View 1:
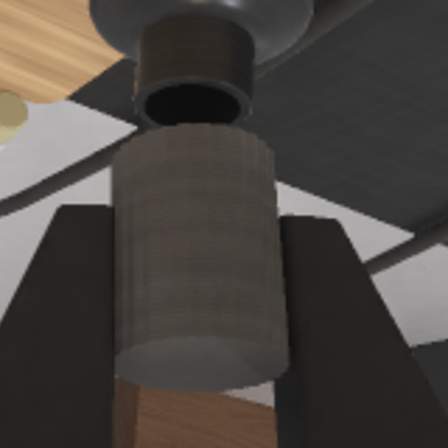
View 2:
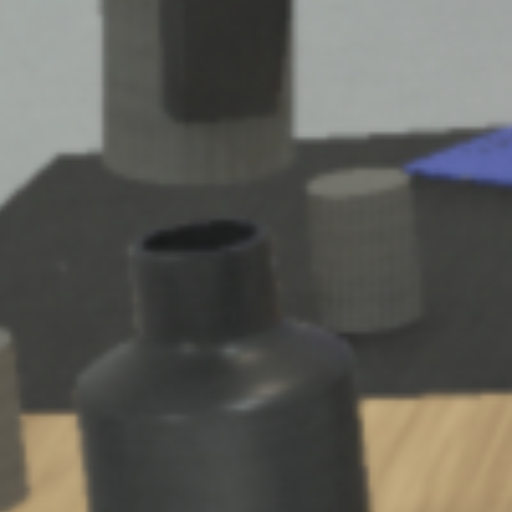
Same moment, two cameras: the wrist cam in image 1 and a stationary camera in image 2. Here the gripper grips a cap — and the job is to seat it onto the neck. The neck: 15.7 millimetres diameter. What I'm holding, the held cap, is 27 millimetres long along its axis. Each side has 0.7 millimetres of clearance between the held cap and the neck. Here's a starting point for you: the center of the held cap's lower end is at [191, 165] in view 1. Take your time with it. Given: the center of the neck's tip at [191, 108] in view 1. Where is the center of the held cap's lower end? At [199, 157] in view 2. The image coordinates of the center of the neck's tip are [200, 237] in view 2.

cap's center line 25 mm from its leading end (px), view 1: [197, 348]
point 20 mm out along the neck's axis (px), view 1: [182, 247]
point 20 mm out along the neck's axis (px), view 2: [180, 57]
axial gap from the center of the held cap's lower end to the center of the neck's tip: 8.9 mm
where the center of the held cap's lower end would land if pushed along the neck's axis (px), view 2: [208, 236]
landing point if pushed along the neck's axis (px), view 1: [195, 105]
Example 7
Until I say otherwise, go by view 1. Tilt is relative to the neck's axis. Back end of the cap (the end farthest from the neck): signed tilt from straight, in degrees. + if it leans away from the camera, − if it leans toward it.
-4°
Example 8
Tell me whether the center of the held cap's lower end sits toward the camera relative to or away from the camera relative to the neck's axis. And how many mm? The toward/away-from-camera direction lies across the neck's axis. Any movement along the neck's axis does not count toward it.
toward, 0.8 mm
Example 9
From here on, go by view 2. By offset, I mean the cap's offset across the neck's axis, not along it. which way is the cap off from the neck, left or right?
right
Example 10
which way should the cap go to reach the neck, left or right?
left
